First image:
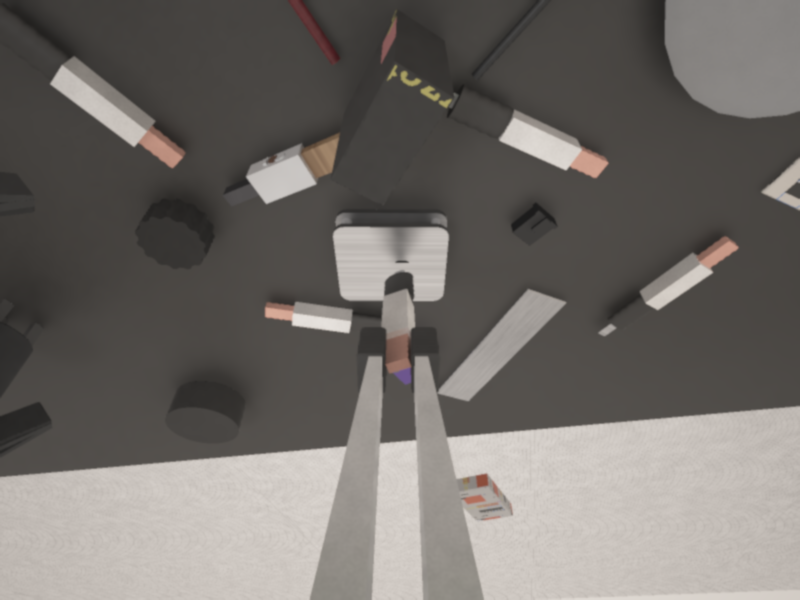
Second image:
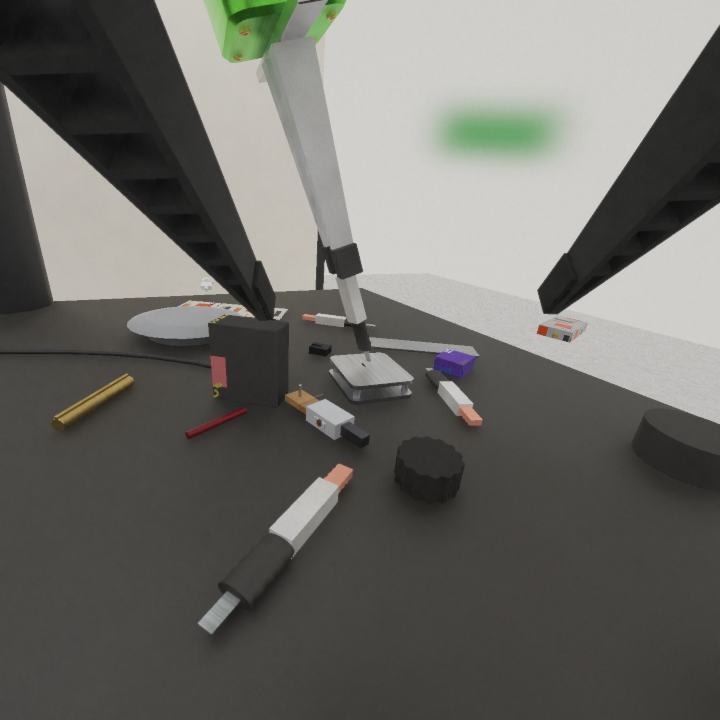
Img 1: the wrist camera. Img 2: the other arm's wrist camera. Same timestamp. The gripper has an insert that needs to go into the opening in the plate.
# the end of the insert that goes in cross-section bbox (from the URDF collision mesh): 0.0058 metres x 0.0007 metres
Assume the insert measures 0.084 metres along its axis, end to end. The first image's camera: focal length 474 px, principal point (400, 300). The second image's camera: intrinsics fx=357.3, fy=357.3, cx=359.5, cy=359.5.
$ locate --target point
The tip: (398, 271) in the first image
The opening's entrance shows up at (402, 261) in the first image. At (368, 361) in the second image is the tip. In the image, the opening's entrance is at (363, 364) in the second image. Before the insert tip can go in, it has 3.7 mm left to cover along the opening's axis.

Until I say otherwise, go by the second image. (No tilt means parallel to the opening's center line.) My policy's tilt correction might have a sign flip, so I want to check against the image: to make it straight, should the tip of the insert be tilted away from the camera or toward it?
The tip should be tilted toward the camera.
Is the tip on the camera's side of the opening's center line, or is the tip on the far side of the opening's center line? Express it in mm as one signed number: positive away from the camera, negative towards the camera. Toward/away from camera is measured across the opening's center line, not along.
0.0
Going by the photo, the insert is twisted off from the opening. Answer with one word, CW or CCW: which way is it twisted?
CCW
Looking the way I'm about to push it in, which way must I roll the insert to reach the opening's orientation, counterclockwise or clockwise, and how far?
Clockwise, 19.6°.
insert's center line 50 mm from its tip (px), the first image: (398, 318)
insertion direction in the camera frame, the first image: [0.01, -0.72, 0.70]
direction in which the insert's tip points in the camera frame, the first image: [0.00, -0.43, 0.90]
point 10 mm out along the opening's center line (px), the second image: (364, 352)
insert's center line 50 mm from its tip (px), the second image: (351, 300)
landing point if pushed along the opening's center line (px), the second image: (368, 365)
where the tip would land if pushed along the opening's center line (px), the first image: (399, 266)
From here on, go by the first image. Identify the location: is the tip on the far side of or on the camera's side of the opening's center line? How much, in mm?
far side, 3.1 mm
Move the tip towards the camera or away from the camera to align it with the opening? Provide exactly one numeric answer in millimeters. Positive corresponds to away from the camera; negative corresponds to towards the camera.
-3.1
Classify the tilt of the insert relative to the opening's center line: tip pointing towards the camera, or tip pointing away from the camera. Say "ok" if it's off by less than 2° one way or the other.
away
